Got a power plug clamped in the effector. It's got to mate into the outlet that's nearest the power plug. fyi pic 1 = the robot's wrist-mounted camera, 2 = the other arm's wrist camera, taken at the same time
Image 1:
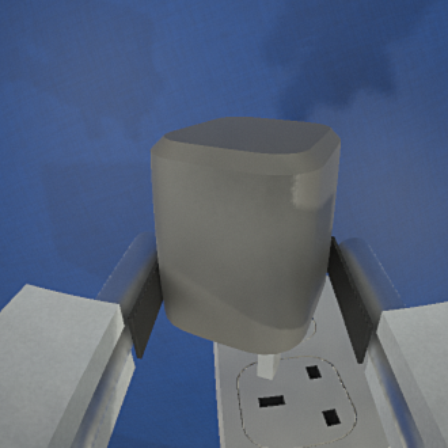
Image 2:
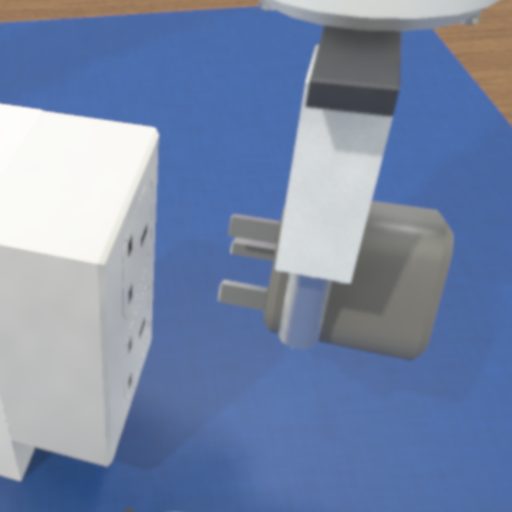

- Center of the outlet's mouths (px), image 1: (294, 398)
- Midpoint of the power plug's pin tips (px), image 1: (250, 337)
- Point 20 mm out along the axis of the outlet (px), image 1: (297, 360)
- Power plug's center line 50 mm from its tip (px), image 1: (253, 180)
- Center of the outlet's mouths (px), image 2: (138, 250)
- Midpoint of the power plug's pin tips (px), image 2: (229, 250)
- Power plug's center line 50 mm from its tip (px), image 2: (391, 278)
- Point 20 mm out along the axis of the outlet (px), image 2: (199, 262)
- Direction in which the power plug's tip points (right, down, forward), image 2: [-0.94, -0.18, 0.29]
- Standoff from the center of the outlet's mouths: 27.6 mm
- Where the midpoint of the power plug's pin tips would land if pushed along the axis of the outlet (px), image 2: (148, 235)
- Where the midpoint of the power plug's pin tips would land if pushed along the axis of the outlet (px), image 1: (252, 391)

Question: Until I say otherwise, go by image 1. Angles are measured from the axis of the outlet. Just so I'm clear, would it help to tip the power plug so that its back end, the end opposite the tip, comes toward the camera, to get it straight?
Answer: No

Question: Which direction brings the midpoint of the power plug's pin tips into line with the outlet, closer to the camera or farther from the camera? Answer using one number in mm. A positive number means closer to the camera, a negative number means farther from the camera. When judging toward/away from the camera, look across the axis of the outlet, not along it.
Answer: 2.8

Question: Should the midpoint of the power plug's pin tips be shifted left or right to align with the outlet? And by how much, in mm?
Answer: Right, 13.9 mm

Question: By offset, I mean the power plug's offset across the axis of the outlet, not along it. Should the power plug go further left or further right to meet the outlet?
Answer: right

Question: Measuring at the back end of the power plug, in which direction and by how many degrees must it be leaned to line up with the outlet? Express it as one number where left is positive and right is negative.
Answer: +2°

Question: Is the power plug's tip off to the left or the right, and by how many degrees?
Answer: The left, 2°

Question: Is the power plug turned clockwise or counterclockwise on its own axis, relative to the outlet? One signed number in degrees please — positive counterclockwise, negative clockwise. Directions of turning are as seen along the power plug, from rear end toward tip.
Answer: -28

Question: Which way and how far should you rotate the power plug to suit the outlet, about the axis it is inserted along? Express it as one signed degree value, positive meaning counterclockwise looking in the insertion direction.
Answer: +28°
